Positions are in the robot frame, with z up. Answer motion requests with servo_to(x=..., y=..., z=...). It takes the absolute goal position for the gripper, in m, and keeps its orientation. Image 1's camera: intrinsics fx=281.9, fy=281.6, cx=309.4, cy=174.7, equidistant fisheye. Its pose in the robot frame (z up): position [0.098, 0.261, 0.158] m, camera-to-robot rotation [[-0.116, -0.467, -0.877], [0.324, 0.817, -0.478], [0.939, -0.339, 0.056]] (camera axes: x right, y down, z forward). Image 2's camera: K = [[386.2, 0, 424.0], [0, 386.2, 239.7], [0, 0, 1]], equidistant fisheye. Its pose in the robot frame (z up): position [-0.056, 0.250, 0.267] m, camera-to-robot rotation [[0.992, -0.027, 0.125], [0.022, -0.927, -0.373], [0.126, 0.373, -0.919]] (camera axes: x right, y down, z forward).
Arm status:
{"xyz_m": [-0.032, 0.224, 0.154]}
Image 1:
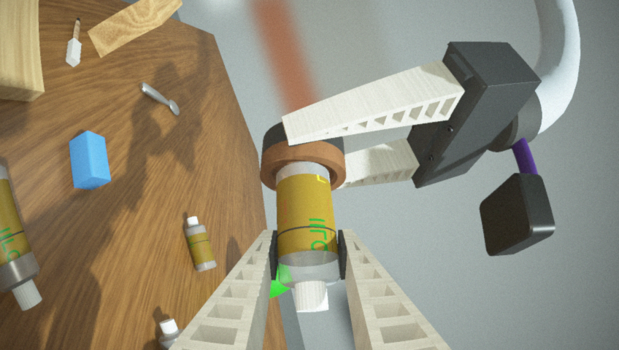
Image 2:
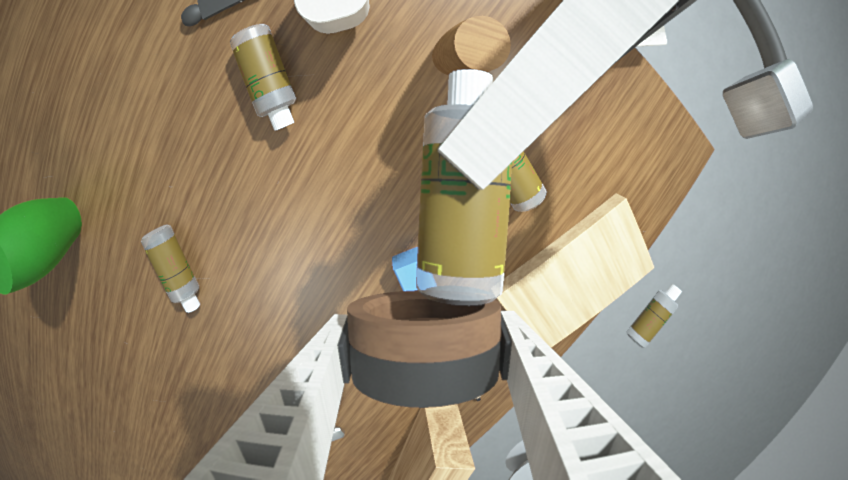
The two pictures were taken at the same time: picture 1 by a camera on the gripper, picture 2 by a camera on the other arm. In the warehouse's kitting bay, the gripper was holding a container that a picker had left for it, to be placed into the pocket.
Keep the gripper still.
servo_to(x=-0.032, y=0.224, z=0.154)
